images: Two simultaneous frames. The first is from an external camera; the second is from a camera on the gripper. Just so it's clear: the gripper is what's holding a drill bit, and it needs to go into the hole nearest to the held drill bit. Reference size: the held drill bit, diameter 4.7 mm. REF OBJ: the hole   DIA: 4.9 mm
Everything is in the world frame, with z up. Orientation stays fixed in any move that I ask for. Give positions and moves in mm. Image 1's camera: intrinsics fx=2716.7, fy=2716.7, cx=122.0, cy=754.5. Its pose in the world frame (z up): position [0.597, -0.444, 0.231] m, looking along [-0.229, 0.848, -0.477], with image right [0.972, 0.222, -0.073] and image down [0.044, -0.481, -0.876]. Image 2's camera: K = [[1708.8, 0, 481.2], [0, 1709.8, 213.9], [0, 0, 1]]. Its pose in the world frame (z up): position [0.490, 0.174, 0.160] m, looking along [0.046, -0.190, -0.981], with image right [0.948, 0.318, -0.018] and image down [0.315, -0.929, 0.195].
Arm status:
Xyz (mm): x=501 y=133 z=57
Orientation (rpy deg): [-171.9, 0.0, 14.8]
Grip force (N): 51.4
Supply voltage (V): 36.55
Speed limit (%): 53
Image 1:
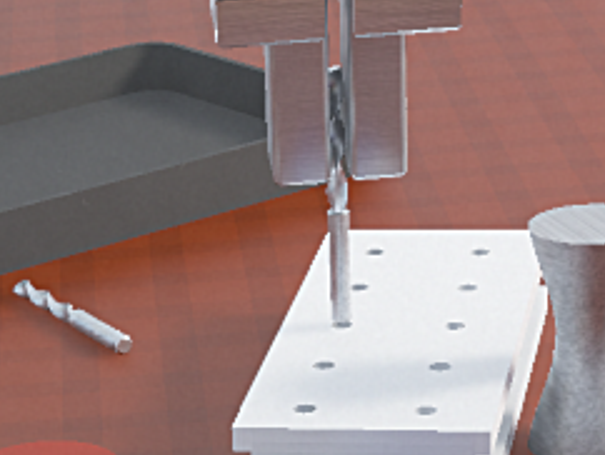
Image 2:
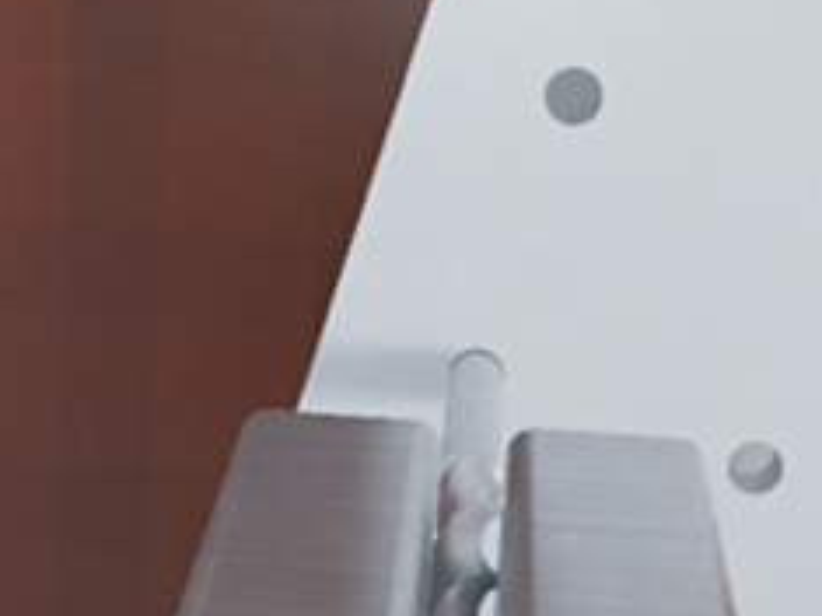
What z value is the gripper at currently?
57 mm
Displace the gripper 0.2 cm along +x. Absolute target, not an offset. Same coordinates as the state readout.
x=503 y=133 z=57
